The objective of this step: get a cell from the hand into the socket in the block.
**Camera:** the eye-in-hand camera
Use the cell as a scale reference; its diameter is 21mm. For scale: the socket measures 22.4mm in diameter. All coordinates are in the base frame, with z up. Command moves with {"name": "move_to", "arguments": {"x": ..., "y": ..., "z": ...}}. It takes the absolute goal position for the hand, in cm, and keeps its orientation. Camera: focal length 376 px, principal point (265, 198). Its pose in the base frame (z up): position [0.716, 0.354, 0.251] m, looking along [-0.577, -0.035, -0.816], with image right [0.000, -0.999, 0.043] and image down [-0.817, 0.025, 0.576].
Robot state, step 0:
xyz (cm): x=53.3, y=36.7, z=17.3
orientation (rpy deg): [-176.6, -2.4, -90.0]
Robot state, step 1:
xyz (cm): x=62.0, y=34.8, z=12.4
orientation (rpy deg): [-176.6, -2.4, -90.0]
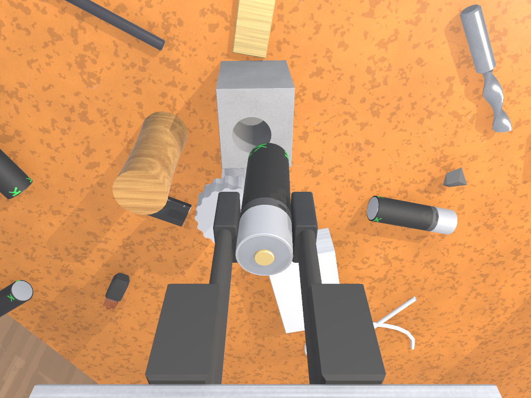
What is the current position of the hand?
x=62.0, y=34.8, z=12.4
